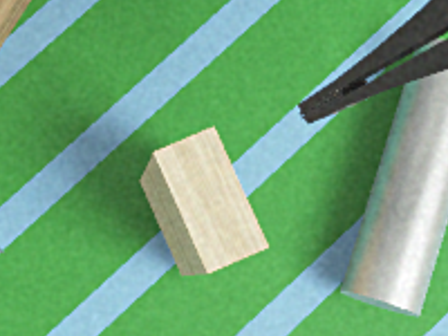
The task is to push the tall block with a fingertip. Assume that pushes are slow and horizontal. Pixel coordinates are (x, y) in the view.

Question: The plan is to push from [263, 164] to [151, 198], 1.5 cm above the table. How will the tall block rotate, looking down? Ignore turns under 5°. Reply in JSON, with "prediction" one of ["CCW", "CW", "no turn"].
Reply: {"prediction": "CCW"}
